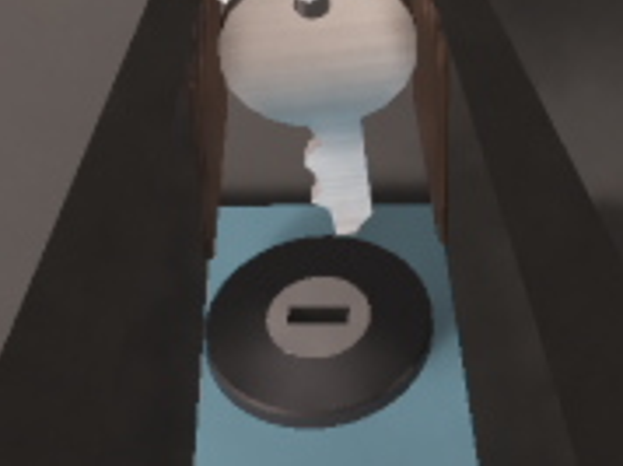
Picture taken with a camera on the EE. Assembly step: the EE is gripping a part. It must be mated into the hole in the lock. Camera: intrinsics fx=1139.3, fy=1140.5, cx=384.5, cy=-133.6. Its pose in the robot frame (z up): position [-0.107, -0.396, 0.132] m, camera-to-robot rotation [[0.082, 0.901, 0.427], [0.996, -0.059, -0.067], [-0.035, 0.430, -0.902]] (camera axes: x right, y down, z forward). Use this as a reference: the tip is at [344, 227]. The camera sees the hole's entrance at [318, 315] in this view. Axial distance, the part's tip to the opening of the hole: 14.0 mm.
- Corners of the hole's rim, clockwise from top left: [289, 307], [349, 307], [348, 324], [286, 324]
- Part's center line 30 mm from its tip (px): [317, 33]
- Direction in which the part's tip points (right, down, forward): [0.08, 0.86, 0.51]
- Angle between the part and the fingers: 82°
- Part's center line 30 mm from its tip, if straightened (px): [329, 18]
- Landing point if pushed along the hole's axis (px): [350, 312]
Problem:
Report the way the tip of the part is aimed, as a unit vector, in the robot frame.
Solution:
[1.00, 0.00, -0.09]
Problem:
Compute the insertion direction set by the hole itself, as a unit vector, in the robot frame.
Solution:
[1.00, -0.04, 0.00]
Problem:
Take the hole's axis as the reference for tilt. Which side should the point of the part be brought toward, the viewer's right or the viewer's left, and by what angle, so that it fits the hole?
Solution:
The viewer's left, 3°
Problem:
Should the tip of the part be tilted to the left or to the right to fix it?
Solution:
The tip should be tilted to the left.
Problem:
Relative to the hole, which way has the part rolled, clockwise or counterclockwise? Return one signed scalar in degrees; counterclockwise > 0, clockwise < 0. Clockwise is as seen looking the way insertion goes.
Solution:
6
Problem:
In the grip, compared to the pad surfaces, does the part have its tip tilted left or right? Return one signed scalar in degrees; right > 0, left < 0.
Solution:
4
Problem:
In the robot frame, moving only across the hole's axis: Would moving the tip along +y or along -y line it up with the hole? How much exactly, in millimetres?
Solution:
-y, 4.1 mm
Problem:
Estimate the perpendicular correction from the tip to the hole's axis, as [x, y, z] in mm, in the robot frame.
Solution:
[-0.2, -4.1, 0.6]
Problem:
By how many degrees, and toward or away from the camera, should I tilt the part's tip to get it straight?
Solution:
5 degrees, toward the camera.
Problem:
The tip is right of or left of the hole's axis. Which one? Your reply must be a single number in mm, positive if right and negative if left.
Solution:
4.1
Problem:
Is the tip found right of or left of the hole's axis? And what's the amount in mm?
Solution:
Right, 4.1 mm
